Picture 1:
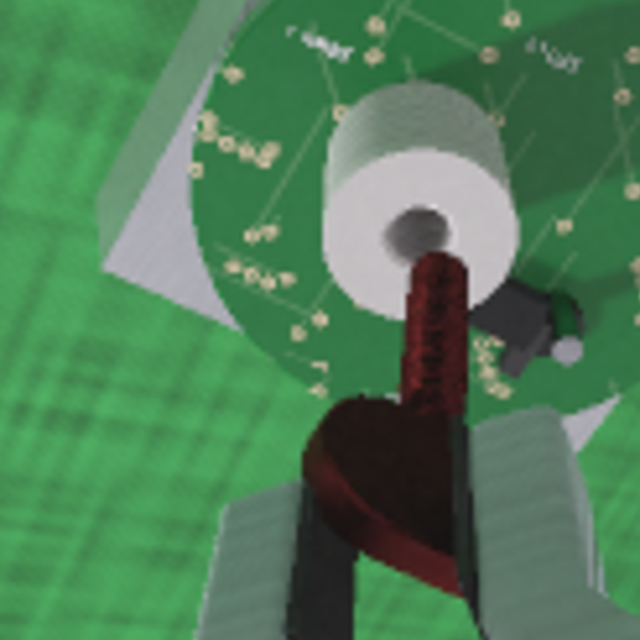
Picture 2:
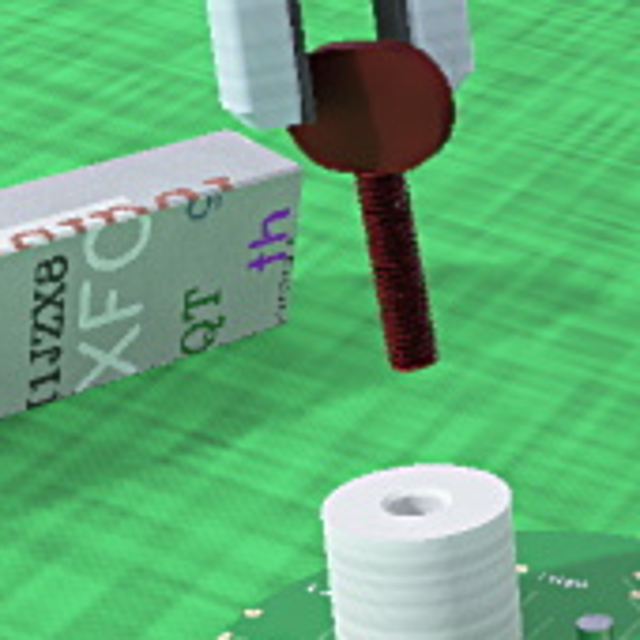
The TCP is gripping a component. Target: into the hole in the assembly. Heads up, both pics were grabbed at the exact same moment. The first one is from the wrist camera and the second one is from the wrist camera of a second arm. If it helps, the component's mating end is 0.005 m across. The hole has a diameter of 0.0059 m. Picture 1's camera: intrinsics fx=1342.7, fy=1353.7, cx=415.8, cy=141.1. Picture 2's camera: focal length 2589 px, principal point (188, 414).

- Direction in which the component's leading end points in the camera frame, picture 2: [0.20, 0.91, 0.37]
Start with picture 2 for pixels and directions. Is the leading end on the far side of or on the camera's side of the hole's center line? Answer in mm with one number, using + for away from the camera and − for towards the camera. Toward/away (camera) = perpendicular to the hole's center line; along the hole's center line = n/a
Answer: +3.9
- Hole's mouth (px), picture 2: (415, 501)
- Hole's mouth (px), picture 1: (420, 238)
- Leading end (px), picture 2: (414, 362)
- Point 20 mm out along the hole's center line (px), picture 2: (396, 303)
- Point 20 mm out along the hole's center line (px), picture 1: (429, 368)
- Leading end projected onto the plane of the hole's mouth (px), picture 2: (426, 484)
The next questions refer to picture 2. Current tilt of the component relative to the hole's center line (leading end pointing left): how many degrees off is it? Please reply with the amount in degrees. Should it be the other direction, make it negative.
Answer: -5
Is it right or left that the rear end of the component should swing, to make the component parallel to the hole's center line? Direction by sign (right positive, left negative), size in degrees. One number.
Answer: +5
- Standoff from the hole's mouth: 12.6 mm
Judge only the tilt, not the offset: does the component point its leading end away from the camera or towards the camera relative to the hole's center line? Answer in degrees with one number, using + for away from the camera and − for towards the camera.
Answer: +2
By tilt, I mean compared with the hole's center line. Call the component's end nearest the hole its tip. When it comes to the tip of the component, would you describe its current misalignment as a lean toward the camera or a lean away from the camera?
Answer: Away
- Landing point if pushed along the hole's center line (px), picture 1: (432, 200)
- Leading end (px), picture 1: (439, 274)
